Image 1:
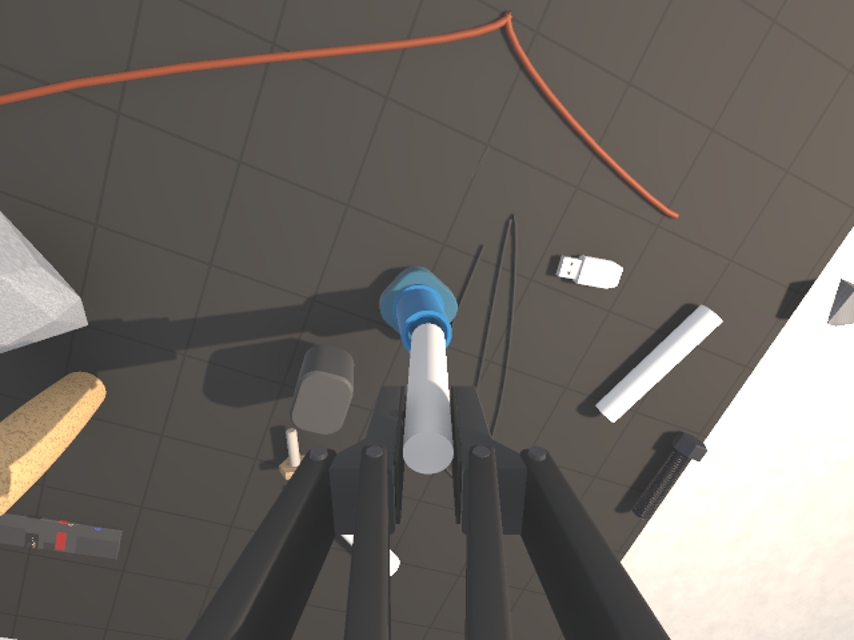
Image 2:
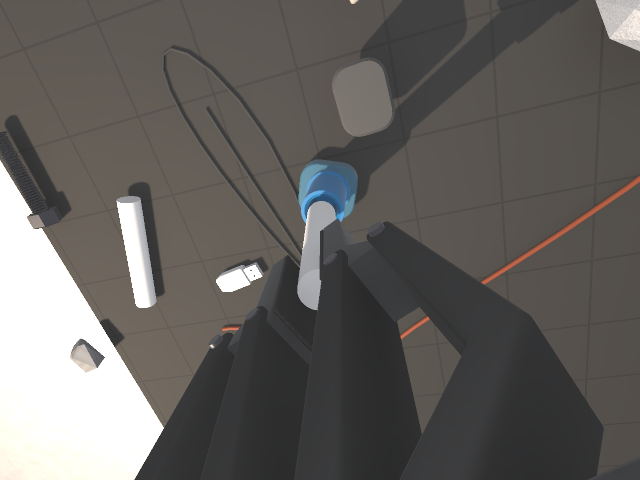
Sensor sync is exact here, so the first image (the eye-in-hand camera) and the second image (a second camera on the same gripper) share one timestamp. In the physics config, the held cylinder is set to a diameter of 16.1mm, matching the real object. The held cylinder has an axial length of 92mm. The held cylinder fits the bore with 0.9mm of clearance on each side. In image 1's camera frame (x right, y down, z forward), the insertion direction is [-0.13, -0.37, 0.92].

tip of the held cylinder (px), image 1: (428, 338)
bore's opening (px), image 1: (426, 334)
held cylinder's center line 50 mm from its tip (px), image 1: (428, 388)
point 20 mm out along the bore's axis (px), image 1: (432, 350)
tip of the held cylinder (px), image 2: (321, 214)
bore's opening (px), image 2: (322, 211)
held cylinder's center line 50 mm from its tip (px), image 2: (321, 245)
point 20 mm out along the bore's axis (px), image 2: (318, 224)
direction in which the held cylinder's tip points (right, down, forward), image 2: [0.00, -0.37, 0.93]
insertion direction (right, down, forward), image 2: [0.11, -0.44, 0.89]
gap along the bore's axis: 5.4 mm
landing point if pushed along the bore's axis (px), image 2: (322, 211)
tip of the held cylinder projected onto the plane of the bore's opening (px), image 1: (426, 334)
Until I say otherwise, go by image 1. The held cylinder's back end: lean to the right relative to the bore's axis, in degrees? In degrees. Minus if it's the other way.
-7
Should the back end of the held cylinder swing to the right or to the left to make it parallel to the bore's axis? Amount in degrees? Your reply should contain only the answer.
right, 7°
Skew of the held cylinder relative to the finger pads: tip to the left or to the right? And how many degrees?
0°
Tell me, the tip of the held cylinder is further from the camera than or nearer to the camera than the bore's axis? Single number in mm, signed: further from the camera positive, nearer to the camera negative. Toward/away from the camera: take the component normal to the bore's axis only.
0.0
